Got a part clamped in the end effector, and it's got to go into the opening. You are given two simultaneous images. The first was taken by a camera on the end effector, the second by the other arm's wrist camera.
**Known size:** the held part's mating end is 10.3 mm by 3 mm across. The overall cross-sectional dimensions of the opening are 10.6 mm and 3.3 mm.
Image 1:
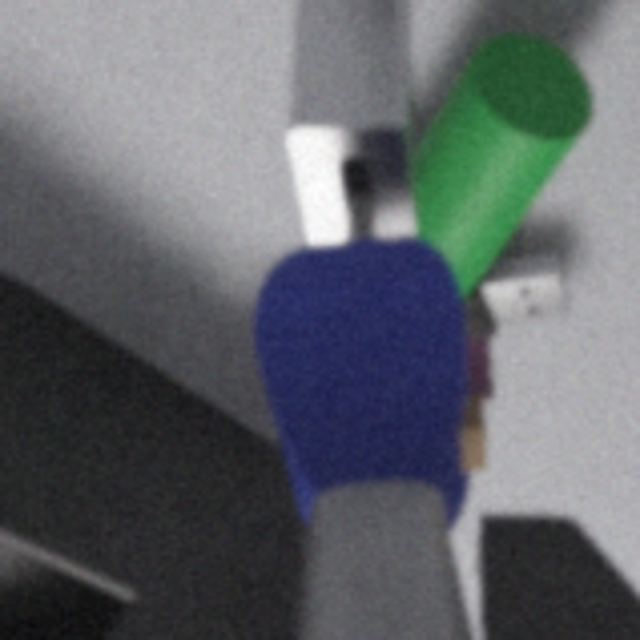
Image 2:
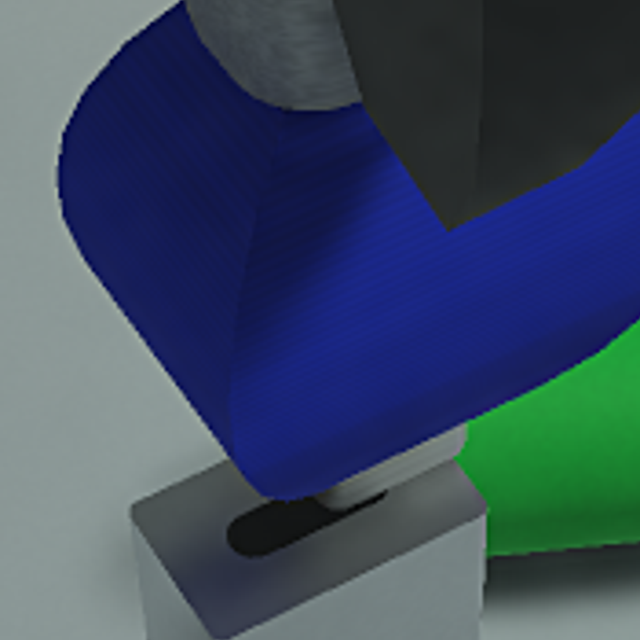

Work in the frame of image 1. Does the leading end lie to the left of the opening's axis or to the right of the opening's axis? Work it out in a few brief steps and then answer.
Leading end at [360, 223], opening at [355, 188]
Gap along the axis ≈ 0.2 mm
Pushed straight in, it lands at [360, 221]
Its miss has a component of 6.0 px to the right
Scale that way ≈ 9.57 px/mm
Offset = 6.0 / 9.57 = 0.6 mm
=> Right
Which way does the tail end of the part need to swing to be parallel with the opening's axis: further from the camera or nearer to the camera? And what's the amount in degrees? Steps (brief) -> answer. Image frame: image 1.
If it were straight, the part would be seen about 53° from end-on
It's seen about 53° from end-on
Its tail end leans 53 - 53 = 0°
=> 0 degrees
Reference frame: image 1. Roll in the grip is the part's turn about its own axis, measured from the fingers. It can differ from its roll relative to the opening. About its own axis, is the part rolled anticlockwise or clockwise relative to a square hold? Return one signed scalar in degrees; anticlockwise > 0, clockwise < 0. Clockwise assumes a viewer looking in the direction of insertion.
4
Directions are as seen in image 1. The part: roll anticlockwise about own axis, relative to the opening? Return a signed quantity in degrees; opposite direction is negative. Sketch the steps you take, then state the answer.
Across its leading end, its midline runs from [347, 224] to [374, 222]
Matched to the opening, that would run from [347, 224] to [374, 222]
So it's rolled about 0°
=> 0
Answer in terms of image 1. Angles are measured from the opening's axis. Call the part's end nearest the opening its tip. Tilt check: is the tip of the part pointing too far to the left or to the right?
left
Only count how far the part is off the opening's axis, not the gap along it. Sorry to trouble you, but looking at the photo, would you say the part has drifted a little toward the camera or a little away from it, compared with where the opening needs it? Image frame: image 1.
away
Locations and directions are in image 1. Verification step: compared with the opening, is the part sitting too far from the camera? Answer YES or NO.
YES
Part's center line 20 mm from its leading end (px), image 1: [370, 385]
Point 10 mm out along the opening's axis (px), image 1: [354, 268]
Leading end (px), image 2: [389, 466]
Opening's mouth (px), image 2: [308, 509]
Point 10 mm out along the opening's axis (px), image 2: [303, 401]
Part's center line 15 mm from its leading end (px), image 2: [379, 289]
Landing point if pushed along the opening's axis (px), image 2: [389, 469]
